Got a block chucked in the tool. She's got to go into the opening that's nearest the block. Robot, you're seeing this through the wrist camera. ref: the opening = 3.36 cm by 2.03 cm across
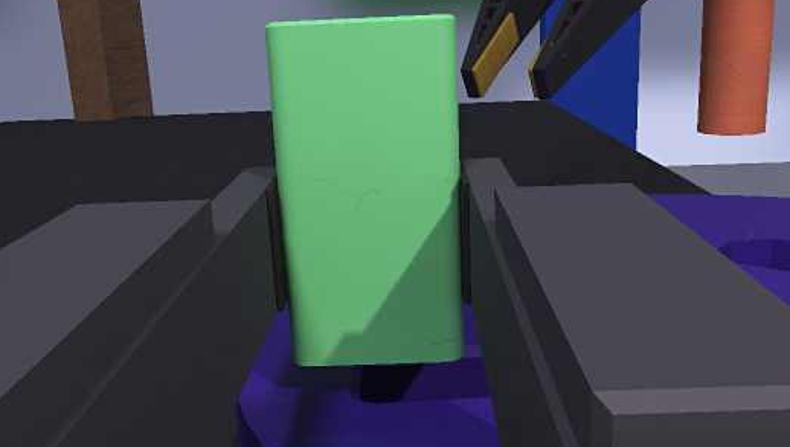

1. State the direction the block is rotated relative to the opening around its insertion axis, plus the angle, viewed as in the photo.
clockwise, 2°

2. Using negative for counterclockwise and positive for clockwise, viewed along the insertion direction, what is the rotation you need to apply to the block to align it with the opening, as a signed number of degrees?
-2°

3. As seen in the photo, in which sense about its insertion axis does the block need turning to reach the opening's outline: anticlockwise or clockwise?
anticlockwise

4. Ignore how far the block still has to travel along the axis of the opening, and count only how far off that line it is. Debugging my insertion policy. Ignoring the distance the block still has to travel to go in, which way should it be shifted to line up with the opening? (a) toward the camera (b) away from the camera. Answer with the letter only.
b

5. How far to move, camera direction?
3.4 mm away from the camera.

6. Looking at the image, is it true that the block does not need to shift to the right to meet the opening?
No
